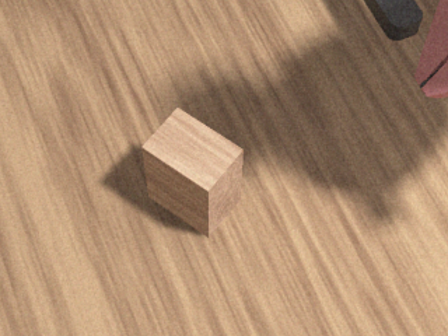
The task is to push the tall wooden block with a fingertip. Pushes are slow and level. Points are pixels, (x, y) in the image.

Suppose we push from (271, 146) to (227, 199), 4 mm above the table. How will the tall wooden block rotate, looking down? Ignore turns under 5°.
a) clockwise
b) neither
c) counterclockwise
a
